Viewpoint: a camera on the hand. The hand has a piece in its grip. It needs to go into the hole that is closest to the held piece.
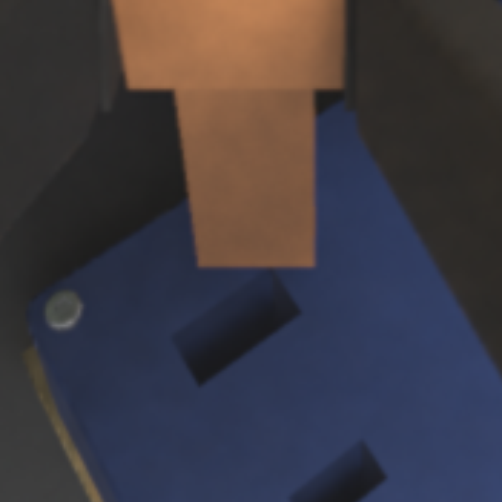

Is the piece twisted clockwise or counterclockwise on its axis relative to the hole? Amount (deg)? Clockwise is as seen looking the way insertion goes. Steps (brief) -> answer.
Across its tip, its midline runs from [208, 245] to [307, 245]
Matched to the hole, that would run from [215, 274] to [299, 217]
So it's rolled about 35° clockwise
Final answer: Clockwise, 35°
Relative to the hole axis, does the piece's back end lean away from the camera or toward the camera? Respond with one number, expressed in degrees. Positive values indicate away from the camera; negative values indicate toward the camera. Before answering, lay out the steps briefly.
If it were straight, the piece would be seen about 25° from end-on
It's seen about 25° from end-on
Its back end leans 25 - 25 = 0°
Final answer: 0
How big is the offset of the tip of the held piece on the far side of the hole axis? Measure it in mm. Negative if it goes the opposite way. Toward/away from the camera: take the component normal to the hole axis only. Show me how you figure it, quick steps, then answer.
Tip at [257, 245], hole at [236, 324]
Gap along the axis ≈ 12.3 mm
Pushed straight in, it lands at [260, 280]
Its miss has a component of 40.4 px away from the camera
Scale that way ≈ 6.42 px/mm
Offset = 40.4 / 6.42 = 6.3 mm
Final answer: 6.3
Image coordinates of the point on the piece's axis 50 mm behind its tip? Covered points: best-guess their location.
[245, 66]
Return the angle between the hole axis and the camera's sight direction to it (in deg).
23°
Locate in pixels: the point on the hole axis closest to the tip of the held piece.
[233, 290]
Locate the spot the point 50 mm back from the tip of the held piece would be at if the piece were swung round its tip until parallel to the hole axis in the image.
[245, 66]
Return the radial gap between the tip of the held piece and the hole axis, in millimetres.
7.7 mm
